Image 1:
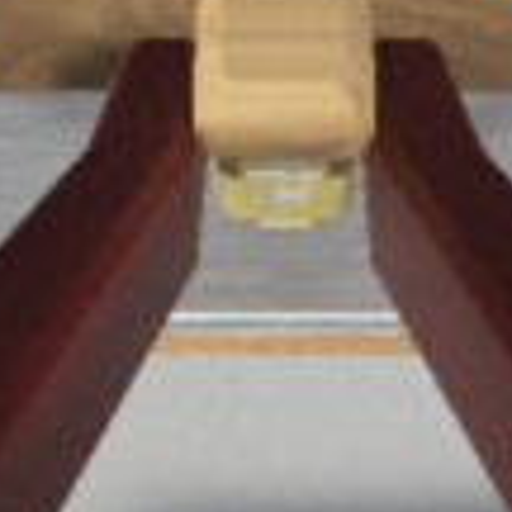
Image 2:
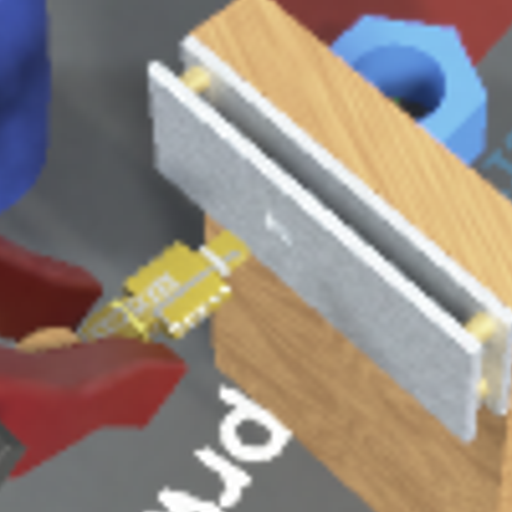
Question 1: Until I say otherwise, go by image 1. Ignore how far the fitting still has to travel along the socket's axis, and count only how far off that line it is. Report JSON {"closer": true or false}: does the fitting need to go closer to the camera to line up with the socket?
{"closer": false}
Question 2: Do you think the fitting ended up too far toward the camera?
Yes
